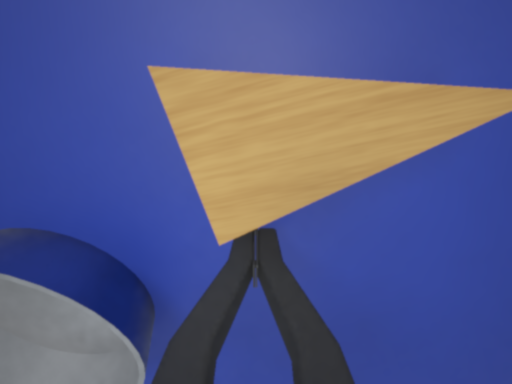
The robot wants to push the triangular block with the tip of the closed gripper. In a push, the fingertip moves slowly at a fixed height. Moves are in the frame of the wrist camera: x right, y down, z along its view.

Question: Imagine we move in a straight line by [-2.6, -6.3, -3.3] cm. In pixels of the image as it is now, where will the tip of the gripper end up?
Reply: [191, 98]

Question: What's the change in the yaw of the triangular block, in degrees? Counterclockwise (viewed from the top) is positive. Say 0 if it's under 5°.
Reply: -60

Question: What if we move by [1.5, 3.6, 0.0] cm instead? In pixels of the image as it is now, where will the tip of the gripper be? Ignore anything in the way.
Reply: [283, 304]
